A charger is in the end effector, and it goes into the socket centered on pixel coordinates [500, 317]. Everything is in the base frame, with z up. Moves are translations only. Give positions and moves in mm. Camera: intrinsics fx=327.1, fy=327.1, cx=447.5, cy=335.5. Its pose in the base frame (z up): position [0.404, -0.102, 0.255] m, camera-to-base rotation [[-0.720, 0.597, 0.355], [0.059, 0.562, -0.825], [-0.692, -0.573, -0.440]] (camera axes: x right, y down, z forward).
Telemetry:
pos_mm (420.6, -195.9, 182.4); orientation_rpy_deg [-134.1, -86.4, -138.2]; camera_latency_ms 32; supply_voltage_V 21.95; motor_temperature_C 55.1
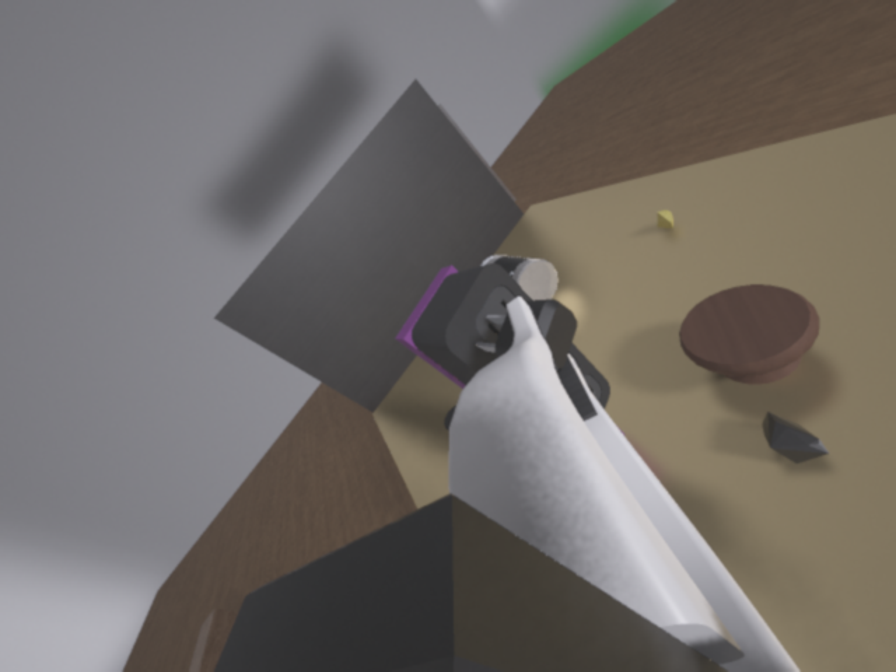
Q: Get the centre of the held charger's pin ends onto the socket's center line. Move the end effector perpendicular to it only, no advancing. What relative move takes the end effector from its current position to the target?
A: (-8.4, -7.5, -3.8)
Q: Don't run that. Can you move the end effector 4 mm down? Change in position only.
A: (0.0, 0.0, -4.0)
